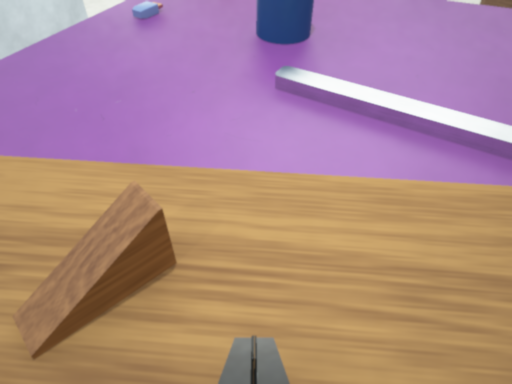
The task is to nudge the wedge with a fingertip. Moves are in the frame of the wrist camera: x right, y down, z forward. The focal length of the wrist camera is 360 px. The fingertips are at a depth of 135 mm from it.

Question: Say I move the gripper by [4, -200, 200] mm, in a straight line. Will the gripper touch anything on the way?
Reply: No.
